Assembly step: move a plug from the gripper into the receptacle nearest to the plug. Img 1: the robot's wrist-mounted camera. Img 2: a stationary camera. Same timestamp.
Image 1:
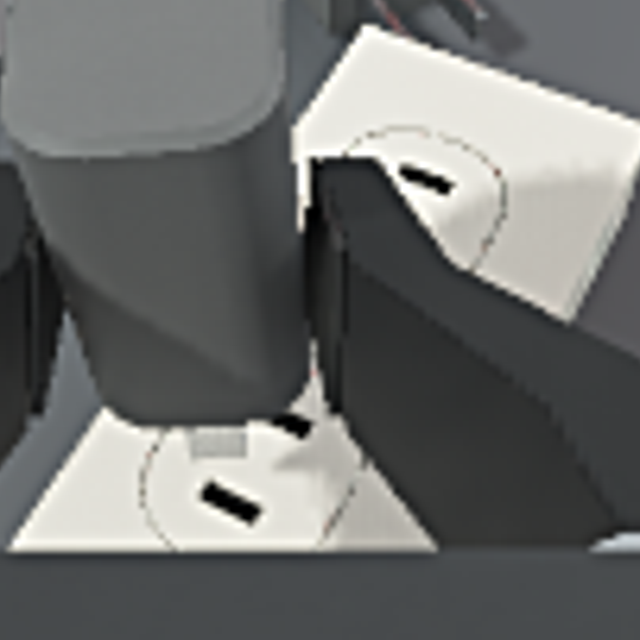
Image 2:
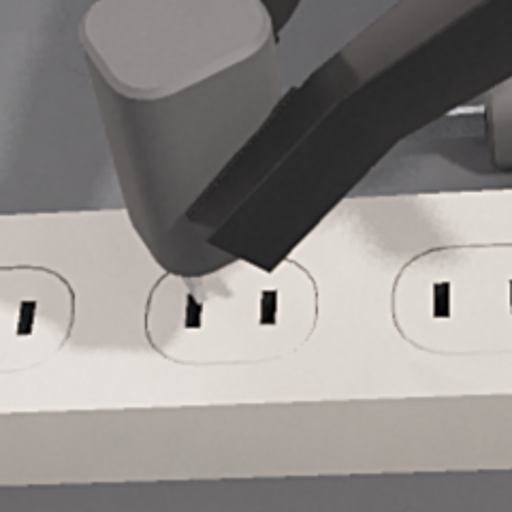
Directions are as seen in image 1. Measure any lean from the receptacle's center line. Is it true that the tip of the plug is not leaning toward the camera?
No

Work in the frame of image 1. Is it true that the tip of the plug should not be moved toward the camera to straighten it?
Yes

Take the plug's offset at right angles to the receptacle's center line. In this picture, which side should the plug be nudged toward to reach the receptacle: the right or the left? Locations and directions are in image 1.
It should be nudged toward the right.

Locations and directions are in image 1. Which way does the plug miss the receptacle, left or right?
left

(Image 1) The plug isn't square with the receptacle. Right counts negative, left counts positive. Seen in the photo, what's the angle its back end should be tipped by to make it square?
-4°

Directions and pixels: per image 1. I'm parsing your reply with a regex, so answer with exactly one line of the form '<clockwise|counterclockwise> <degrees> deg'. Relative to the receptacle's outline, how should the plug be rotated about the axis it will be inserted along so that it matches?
clockwise 30 deg

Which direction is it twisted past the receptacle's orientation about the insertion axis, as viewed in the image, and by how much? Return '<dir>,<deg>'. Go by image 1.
counterclockwise,30
